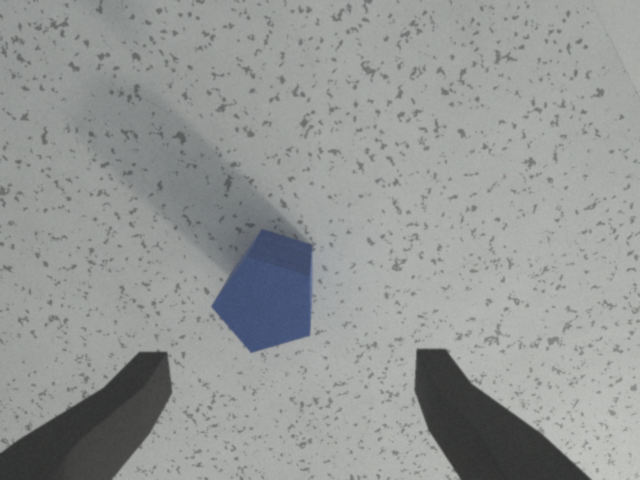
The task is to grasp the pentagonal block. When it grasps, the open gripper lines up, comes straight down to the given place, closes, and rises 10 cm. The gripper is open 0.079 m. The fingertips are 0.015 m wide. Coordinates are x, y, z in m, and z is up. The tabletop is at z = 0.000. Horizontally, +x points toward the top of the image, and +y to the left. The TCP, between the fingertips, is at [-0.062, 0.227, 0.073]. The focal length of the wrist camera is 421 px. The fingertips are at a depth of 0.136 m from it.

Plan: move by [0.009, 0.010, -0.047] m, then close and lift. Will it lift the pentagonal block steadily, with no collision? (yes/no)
yes
